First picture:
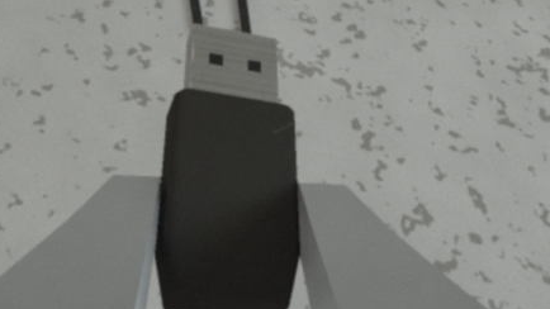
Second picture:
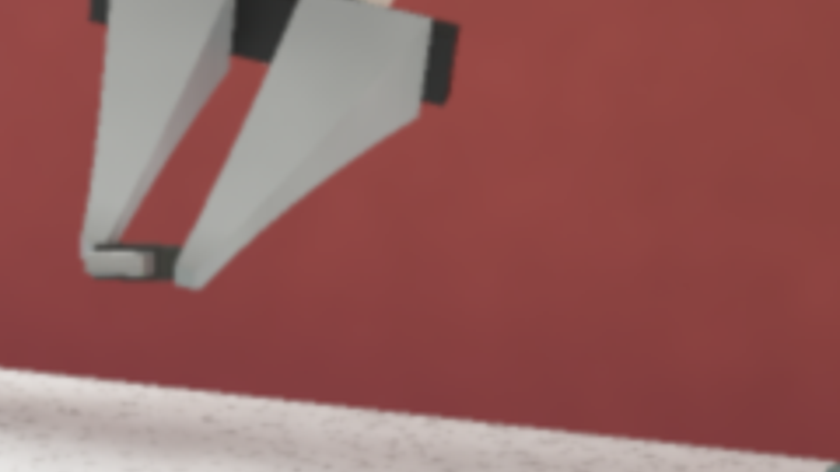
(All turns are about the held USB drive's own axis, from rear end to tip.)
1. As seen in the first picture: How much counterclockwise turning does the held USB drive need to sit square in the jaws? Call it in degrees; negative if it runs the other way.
12
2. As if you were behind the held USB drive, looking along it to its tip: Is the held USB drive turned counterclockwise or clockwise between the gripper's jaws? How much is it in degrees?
12 deg clockwise
